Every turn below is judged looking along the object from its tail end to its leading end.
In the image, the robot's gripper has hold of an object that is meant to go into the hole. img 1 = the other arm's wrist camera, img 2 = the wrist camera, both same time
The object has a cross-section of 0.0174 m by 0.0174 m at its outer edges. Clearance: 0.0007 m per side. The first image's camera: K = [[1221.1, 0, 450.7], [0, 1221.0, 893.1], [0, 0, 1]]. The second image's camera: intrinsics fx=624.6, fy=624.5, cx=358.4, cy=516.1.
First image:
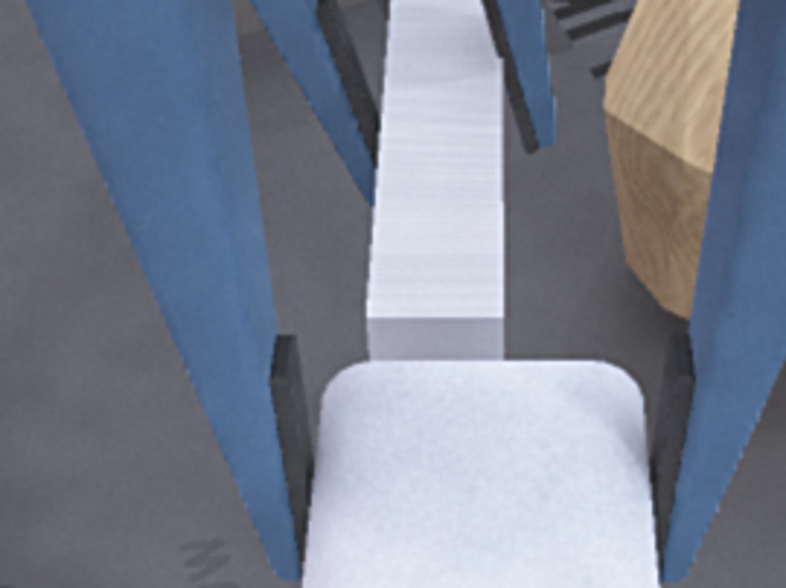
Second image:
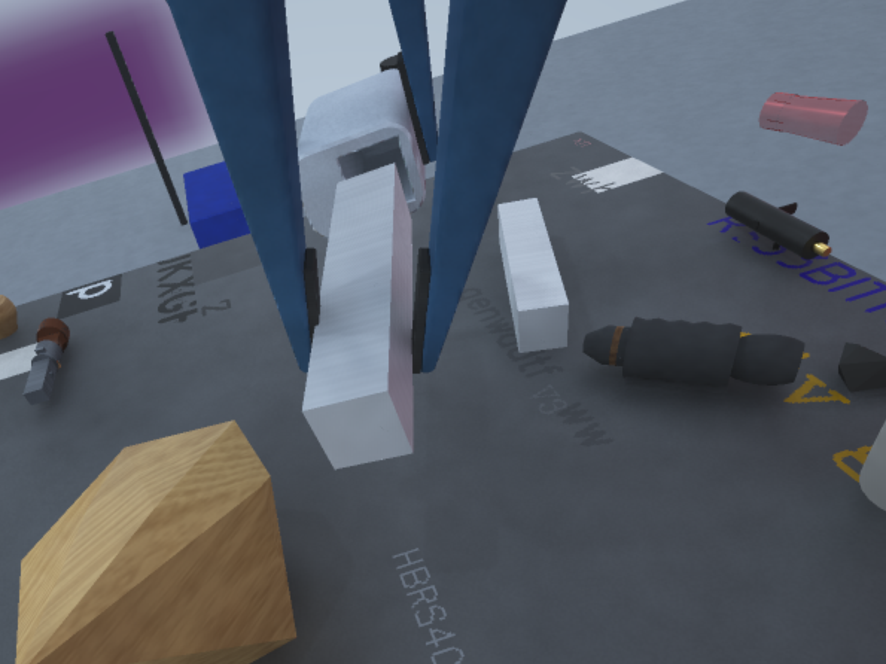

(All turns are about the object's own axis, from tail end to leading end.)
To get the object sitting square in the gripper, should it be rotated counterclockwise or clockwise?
clockwise
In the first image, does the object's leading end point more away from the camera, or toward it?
toward
